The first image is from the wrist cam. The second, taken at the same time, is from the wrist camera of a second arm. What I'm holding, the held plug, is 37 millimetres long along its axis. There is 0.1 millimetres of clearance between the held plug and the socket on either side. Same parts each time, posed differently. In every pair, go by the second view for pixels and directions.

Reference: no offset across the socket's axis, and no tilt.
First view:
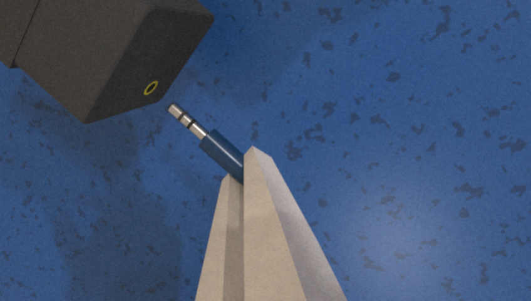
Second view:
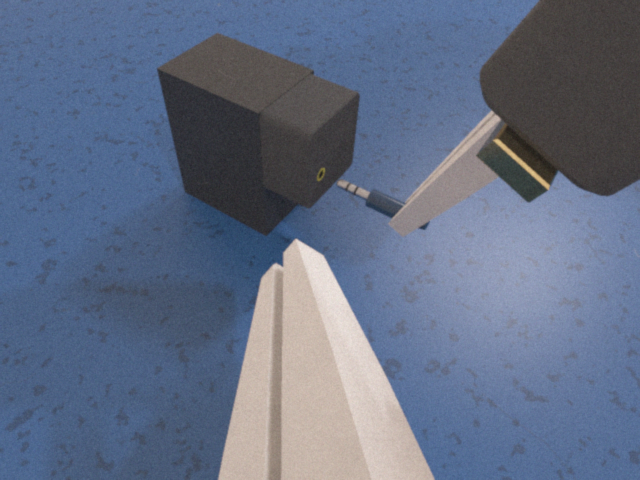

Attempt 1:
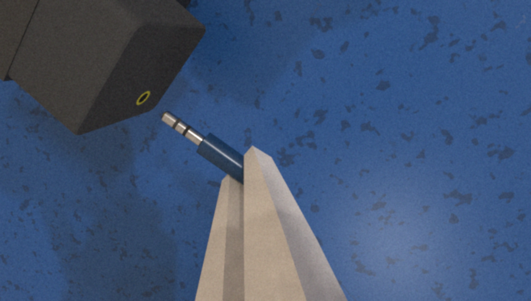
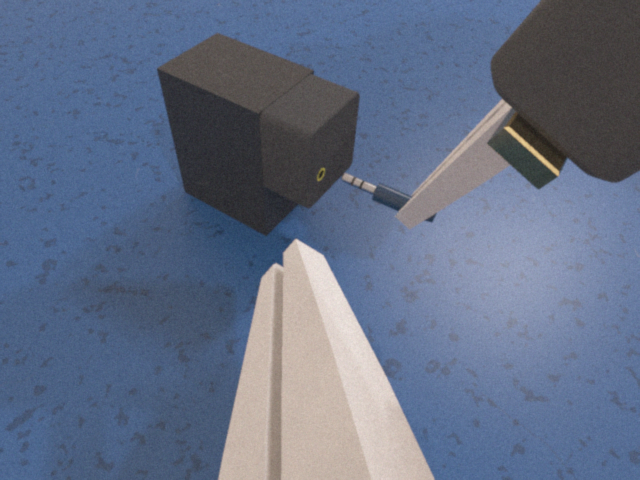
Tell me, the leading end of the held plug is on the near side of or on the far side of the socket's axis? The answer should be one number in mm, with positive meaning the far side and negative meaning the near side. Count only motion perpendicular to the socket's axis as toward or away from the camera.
0
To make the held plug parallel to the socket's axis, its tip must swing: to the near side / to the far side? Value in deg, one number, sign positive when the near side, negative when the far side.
-7
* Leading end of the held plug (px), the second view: (342, 176)
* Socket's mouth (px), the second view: (321, 174)
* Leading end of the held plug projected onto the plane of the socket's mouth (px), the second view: (323, 167)

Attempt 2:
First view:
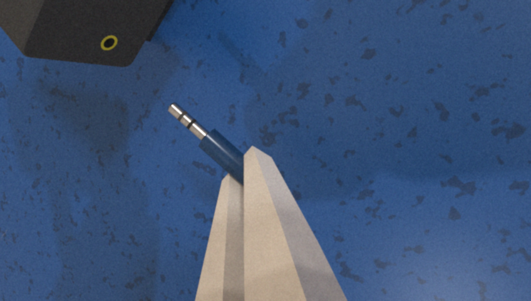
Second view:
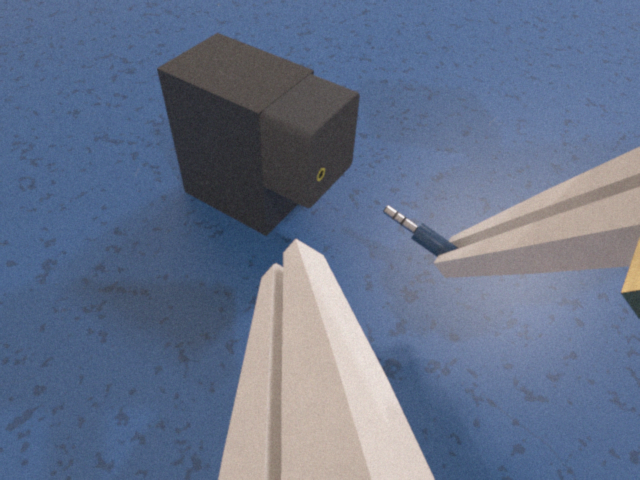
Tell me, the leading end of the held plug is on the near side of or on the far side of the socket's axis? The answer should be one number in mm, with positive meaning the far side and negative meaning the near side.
1
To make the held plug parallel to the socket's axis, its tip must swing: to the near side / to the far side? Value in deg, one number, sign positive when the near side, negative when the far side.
-9
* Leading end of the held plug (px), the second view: (385, 208)
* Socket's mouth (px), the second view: (321, 174)
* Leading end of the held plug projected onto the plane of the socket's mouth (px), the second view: (320, 178)

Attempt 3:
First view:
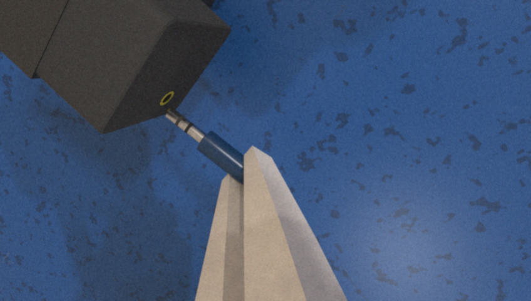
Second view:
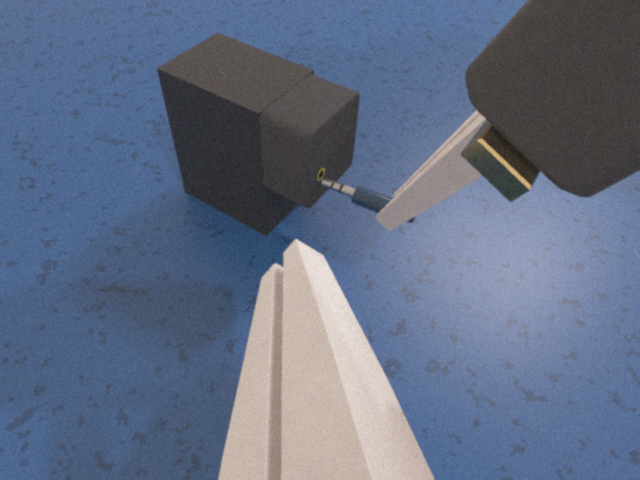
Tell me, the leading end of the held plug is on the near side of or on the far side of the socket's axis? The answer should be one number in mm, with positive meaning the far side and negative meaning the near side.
-2
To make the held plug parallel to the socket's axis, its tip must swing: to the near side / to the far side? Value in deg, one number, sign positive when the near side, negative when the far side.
-4
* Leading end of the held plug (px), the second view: (322, 180)
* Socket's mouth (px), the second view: (321, 174)
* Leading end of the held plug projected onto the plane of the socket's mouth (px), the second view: (316, 178)
